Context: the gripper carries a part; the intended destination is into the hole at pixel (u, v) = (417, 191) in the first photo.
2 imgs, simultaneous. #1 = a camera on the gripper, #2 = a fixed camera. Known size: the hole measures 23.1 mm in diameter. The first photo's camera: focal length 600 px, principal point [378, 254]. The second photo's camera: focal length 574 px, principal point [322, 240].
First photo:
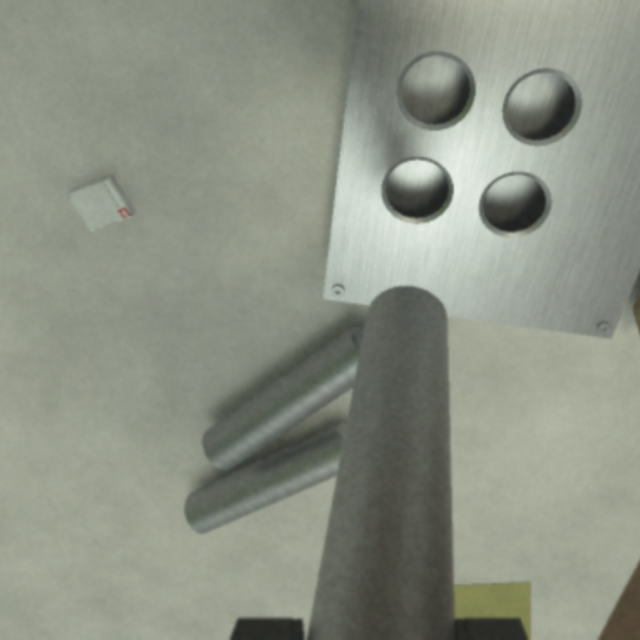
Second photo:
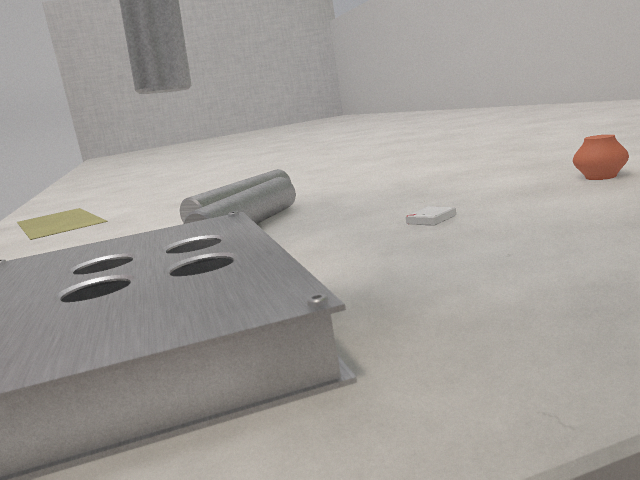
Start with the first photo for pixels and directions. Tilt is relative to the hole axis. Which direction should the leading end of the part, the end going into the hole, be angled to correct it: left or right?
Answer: left
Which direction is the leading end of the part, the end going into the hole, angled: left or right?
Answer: right
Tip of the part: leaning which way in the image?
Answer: Right
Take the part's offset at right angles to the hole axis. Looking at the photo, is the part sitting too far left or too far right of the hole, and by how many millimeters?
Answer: Too far left, 4.6 mm
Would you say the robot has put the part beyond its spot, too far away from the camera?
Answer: Yes
